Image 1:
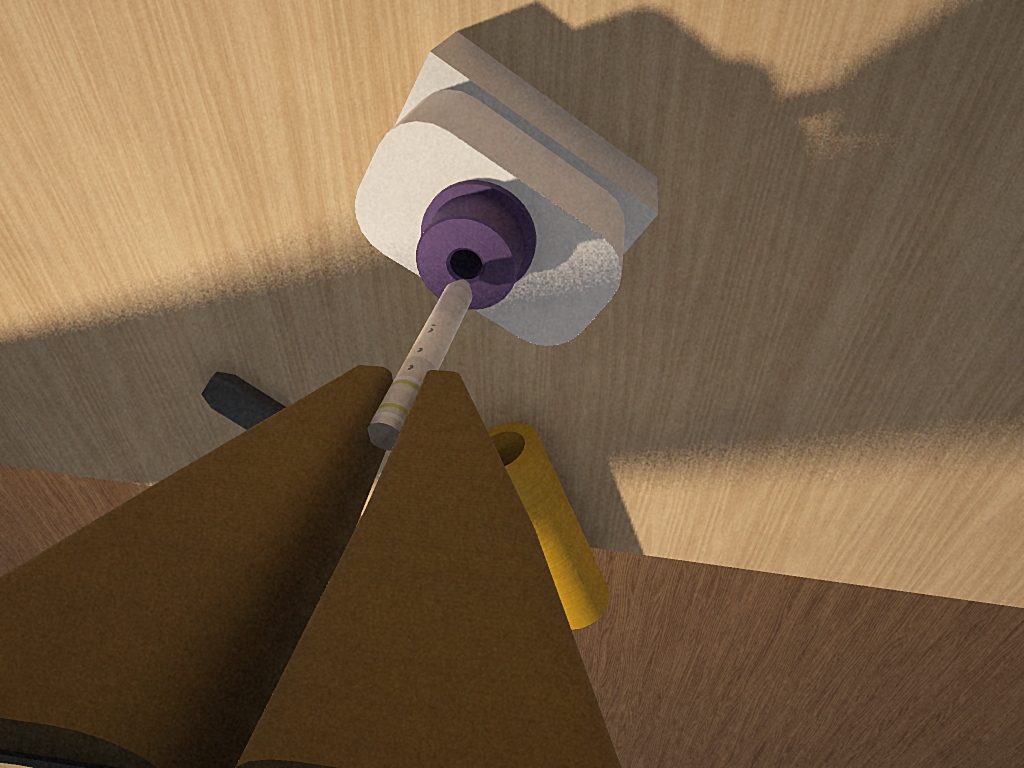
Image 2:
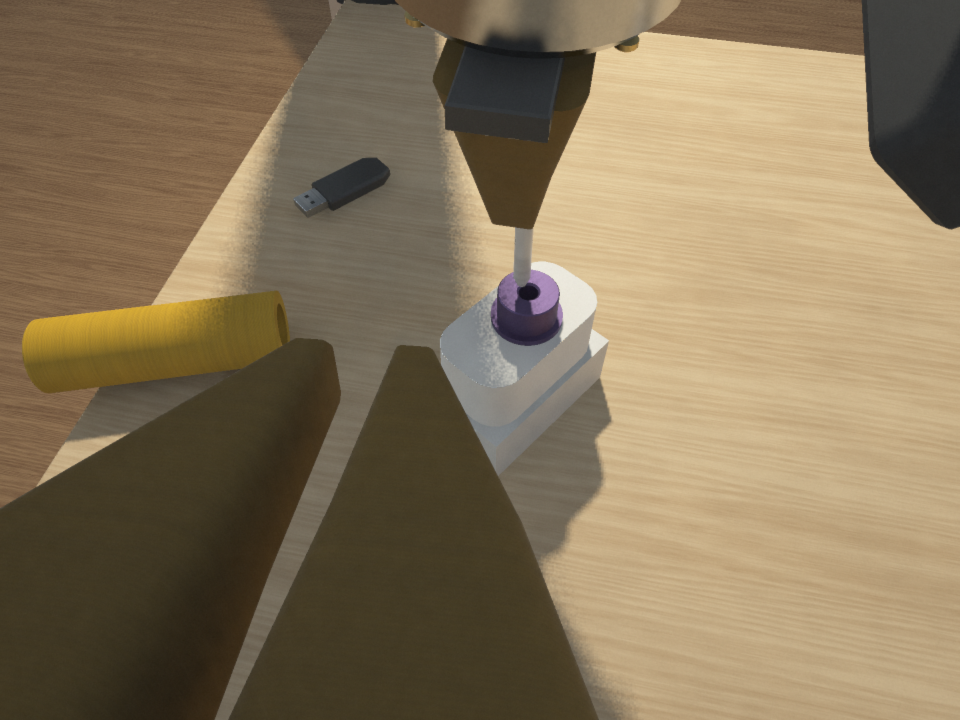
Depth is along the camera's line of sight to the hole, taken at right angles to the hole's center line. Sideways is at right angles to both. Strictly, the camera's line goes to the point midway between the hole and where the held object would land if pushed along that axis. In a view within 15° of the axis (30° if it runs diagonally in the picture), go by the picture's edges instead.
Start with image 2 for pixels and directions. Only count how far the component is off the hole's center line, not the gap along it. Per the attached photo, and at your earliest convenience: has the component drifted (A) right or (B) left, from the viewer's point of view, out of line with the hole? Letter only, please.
B

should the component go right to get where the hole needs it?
yes

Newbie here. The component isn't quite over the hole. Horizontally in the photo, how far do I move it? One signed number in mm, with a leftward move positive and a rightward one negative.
-2.5 mm

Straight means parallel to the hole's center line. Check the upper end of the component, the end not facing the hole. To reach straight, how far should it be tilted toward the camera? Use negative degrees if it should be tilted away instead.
2°

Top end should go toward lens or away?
toward
